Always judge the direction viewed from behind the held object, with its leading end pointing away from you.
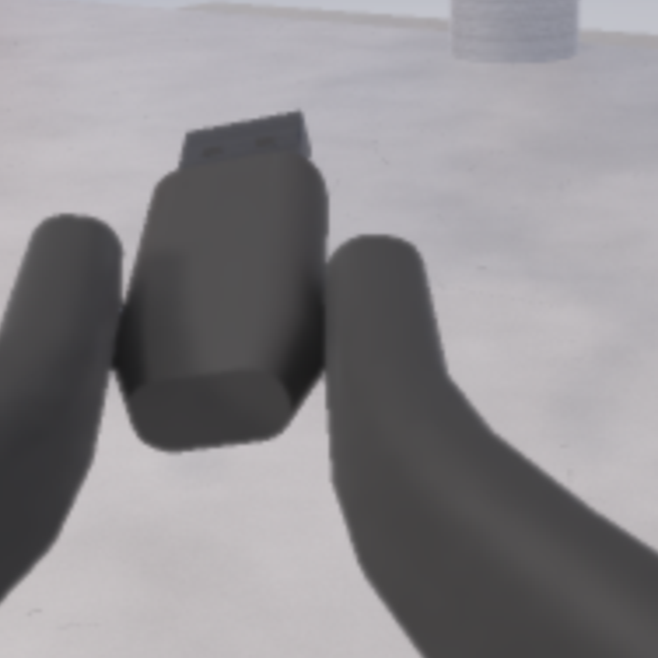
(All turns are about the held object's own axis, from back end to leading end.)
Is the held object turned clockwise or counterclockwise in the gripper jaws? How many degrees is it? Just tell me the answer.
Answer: Counterclockwise, 17.3°

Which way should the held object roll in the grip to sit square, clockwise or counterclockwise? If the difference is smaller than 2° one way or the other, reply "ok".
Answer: Clockwise
